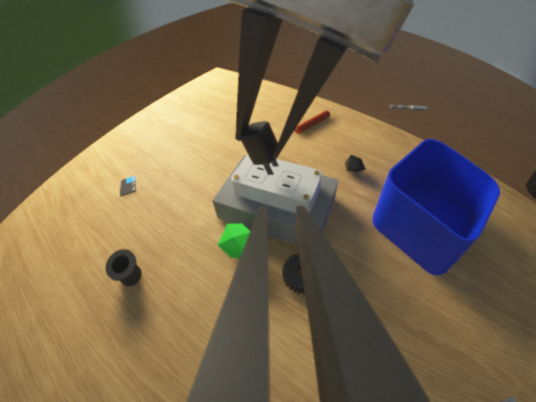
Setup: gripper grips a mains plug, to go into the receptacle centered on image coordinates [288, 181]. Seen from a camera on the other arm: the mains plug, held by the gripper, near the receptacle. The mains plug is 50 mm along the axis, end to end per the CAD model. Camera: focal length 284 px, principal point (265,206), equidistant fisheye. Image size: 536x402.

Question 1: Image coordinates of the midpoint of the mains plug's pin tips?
(273,170)
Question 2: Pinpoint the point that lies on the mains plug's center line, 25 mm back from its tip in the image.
(264,150)
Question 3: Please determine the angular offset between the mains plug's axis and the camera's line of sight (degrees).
57
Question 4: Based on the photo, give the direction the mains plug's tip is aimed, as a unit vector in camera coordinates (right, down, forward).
[0.37, 0.68, 0.63]
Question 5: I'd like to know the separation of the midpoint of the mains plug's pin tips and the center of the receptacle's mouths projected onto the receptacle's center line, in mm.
8
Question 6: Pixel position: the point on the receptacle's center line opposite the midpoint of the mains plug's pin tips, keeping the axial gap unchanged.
(288,175)
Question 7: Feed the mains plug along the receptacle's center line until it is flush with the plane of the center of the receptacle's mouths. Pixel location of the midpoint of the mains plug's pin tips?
(273,176)
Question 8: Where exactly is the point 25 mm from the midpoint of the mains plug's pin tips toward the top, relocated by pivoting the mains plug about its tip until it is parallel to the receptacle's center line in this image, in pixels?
(272,151)
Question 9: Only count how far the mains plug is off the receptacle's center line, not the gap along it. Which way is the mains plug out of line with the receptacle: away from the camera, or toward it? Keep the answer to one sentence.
It is out of line away from the camera.
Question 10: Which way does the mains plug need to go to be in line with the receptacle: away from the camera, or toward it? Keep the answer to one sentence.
It needs to go toward the camera.
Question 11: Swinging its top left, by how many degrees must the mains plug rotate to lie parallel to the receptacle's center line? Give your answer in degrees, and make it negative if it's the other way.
-19
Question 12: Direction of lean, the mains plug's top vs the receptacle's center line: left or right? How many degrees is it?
19° left
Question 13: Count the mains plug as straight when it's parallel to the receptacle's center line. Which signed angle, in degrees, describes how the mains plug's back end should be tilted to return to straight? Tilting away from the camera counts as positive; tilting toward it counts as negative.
-8°
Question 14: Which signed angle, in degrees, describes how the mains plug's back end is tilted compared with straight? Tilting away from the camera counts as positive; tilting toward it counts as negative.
+8°
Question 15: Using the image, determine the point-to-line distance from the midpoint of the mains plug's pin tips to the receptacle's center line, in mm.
16
